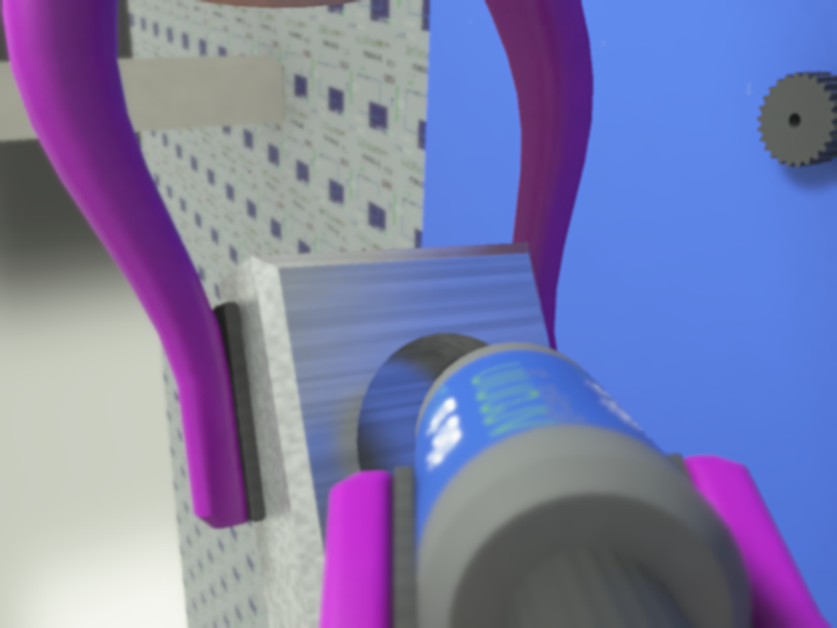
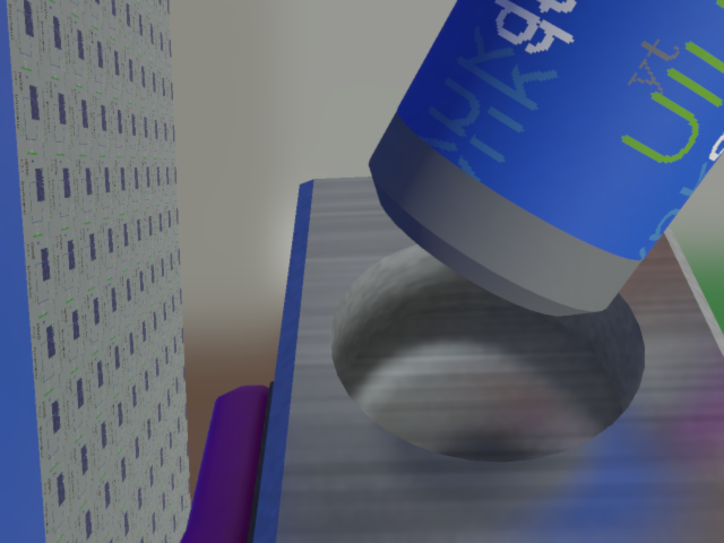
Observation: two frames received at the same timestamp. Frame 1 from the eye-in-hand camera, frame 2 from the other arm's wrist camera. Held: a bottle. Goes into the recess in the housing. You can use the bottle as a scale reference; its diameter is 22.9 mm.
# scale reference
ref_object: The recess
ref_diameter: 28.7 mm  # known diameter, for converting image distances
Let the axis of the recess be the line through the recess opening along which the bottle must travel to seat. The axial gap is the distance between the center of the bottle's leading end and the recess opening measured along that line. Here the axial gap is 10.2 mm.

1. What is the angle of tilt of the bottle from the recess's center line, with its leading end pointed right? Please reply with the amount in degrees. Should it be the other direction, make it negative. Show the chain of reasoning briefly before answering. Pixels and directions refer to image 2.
Leading end at [475, 247]
20 mm back along its center line: [616, 28]
If it were straight, that would be at [489, 15]
The difference has a component of 135.9 px right
At about 14.48 px/mm, that's 135.9 / 14.48 = 9.4 mm
Its tail end leans asin(9.4 / 20) = 28° that way, so its leading end points left
Answer: -28
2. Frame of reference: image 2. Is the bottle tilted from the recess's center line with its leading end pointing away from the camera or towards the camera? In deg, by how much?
Towards, 24°
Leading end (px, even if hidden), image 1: [512, 434]
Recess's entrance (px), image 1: [458, 443]
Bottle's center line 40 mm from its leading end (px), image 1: [575, 591]
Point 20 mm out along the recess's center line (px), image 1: [556, 427]
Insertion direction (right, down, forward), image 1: [-0.49, 0.21, 0.84]
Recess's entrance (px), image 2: [483, 331]
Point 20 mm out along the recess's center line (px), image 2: [497, 146]
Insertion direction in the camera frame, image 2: [0.06, 0.75, 0.66]
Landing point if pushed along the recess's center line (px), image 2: [471, 331]
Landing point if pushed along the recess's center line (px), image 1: [465, 441]
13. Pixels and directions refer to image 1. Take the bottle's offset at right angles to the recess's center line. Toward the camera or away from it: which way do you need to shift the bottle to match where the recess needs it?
Toward
